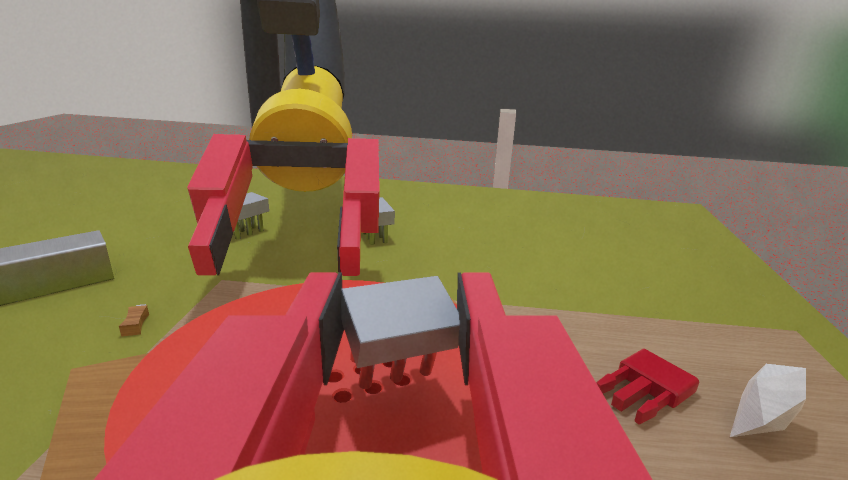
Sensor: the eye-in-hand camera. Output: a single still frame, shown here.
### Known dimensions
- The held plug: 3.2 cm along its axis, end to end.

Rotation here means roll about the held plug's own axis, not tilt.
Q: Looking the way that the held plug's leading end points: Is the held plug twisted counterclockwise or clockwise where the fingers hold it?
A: counterclockwise

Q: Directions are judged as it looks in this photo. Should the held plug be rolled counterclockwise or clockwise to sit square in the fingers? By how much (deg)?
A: clockwise, 21 degrees

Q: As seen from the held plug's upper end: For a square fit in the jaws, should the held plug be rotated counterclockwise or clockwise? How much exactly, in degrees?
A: clockwise, 21 degrees

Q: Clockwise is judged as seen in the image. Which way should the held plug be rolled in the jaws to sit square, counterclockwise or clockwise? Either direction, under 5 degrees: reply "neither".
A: clockwise
